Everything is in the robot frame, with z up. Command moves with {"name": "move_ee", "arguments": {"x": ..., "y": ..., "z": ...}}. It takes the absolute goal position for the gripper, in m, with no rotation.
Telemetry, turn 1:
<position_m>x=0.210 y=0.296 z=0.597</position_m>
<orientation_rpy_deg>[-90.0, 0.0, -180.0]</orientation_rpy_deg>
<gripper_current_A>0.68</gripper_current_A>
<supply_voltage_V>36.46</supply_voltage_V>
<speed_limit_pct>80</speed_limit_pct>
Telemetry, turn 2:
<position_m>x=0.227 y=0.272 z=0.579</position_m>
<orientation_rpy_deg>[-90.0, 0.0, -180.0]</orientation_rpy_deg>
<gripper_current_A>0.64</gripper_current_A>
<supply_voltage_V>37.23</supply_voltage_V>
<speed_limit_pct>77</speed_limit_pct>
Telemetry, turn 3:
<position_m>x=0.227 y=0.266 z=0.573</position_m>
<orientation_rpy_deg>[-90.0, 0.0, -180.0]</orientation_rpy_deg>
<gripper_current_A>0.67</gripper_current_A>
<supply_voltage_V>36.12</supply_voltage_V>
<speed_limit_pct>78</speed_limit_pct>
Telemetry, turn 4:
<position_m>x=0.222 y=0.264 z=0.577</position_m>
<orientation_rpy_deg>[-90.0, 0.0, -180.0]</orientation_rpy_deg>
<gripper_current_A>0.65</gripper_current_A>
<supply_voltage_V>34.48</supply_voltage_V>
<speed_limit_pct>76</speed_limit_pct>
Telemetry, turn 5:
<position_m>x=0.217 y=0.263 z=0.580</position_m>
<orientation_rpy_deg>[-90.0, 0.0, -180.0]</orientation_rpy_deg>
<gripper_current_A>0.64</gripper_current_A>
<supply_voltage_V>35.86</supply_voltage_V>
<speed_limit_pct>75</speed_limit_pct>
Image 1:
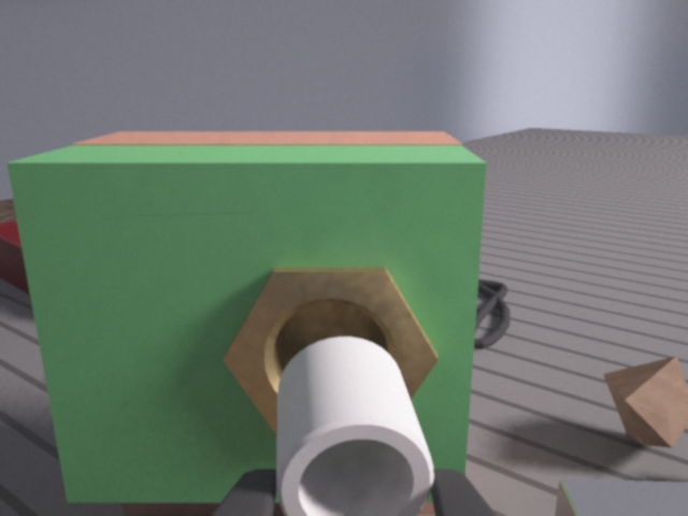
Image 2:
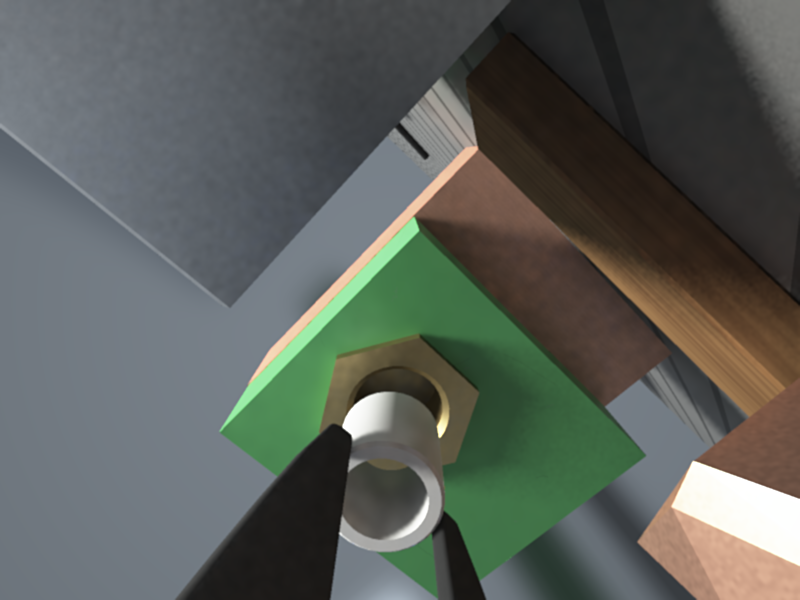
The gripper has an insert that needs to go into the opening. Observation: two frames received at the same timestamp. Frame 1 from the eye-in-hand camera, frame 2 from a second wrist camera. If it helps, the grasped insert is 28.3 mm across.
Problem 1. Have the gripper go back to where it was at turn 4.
{"name": "move_ee", "arguments": {"x": 0.222, "y": 0.264, "z": 0.577}}
